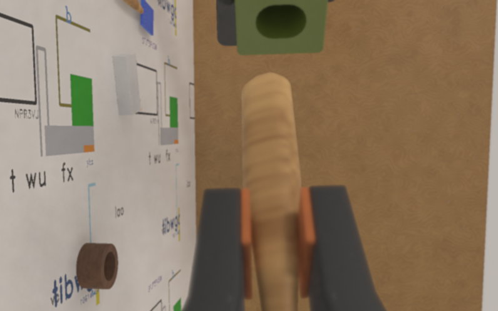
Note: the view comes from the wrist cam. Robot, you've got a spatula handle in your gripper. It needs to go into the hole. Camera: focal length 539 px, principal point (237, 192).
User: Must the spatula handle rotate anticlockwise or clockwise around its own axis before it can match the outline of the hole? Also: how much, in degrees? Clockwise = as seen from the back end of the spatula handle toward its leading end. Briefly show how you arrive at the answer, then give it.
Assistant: Across its leading end, its midline runs from (251, 86) to (279, 78)
Matched to the hole, that would run from (251, 82) to (280, 81)
So it's rolled about 18° anticlockwise
Answer: clockwise, 18°

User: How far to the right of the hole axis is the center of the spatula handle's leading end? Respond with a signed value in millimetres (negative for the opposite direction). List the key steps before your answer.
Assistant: Leading end at (265, 82), hole at (280, 22)
Gap along the axis ≈ 29.5 mm
Pushed straight in, it lands at (262, 26)
Its miss has a component of 19.0 px to the left
Scale that way ≈ 3.1 px/mm
Offset = 19.0 / 3.1 = 6.1 mm
Answer: -6.1

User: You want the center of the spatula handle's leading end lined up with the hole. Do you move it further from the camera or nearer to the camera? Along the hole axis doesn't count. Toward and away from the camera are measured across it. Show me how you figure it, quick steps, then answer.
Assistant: Leading end at (265, 82), hole at (280, 22)
Gap along the axis ≈ 29.5 mm
Pushed straight in, it lands at (262, 26)
Its miss has a component of 2.3 px further from the camera
Scale that way ≈ 2.74 px/mm
Offset = 2.3 / 2.74 = 0.8 mm
Answer: nearer

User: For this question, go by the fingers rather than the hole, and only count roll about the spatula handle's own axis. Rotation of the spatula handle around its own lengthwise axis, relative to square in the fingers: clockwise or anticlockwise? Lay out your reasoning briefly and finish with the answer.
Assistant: Across its leading end, its midline runs from (251, 86) to (279, 78)
Square in the fingers, that would run from (251, 82) to (280, 81)
So it's rolled about 18° anticlockwise
Answer: anticlockwise
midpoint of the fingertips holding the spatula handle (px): (274, 218)
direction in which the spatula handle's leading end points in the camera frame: [0.00, -0.75, 0.66]
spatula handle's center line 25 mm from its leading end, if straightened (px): (269, 142)
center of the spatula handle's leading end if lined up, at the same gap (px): (286, 77)
